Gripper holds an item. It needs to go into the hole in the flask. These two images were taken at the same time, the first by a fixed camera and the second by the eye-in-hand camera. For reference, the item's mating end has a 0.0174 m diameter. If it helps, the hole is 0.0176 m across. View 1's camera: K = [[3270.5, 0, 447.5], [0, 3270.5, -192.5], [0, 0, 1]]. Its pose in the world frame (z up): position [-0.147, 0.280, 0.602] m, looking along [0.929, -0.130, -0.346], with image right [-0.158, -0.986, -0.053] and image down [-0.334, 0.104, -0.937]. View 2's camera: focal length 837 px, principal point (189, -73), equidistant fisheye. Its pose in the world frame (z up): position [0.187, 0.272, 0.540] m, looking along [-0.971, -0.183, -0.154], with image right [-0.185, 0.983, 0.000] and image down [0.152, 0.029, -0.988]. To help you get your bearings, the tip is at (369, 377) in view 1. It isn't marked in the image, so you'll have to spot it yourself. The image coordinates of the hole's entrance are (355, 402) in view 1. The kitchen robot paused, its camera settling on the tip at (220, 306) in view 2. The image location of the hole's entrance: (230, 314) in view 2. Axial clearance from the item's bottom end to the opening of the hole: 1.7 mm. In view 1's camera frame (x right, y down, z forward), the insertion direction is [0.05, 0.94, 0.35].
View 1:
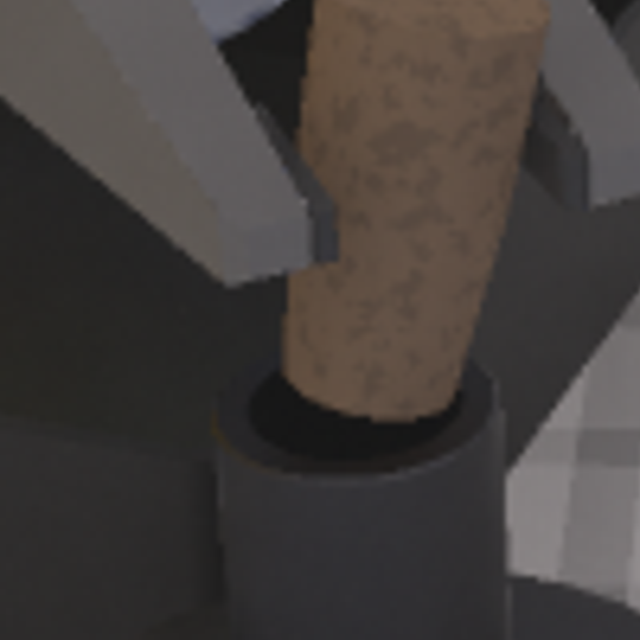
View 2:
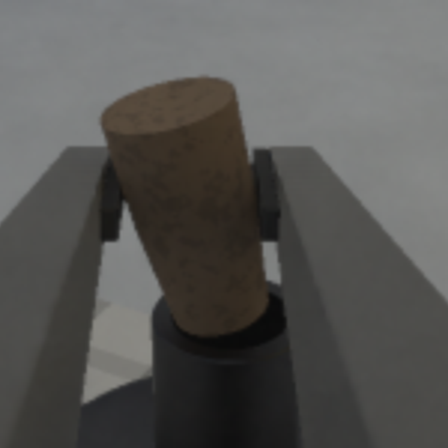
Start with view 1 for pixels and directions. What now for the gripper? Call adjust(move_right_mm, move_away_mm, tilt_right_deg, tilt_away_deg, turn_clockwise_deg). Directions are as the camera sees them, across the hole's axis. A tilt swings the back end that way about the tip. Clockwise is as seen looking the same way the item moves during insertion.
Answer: adjust(-1.3, -0.8, -13, -4, 0)
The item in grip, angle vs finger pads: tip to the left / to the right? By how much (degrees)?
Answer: left, 13 degrees
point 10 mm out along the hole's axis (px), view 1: (347, 293)
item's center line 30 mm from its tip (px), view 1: (428, 33)
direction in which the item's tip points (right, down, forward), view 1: [-0.16, 0.95, 0.27]
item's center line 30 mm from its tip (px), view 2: (173, 126)
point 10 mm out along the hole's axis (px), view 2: (232, 258)
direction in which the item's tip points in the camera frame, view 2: [0.23, 0.96, 0.15]
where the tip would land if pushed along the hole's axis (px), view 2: (220, 316)
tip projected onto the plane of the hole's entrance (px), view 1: (370, 396)
